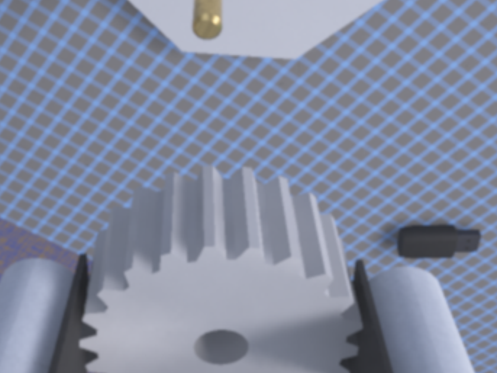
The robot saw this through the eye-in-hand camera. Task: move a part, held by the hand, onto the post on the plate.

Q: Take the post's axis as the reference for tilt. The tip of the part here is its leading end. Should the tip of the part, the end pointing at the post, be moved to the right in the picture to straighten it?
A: Yes

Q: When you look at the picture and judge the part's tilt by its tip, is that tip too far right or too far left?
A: The tip is too far left.

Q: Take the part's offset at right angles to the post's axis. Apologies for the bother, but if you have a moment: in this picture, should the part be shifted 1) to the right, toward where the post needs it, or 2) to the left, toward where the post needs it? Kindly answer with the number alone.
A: 2

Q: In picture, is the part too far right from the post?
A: Yes

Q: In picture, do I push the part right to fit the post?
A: No

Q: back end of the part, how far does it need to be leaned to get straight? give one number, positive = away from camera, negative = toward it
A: +4°
